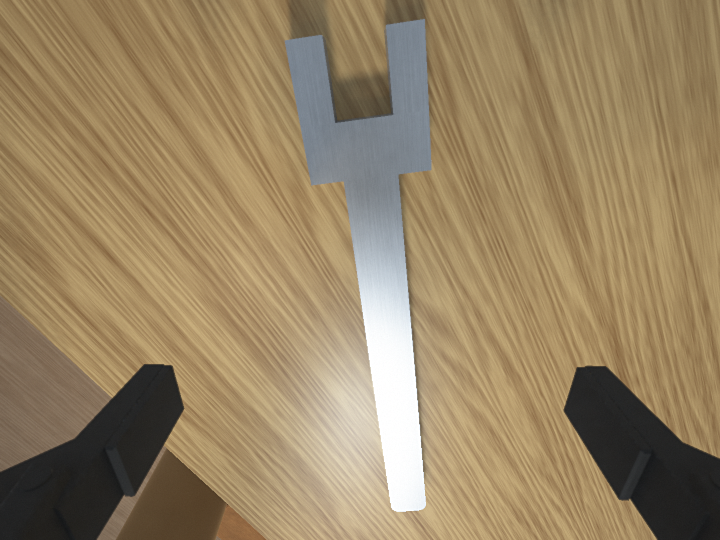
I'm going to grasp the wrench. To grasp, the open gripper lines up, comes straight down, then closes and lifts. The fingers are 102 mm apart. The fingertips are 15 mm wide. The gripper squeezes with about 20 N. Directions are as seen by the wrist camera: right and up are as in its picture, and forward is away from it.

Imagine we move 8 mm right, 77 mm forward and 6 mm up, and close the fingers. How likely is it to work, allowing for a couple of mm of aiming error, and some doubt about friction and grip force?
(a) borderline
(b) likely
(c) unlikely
a

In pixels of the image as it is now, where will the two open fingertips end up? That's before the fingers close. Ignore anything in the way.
[275, 323] and [493, 323]
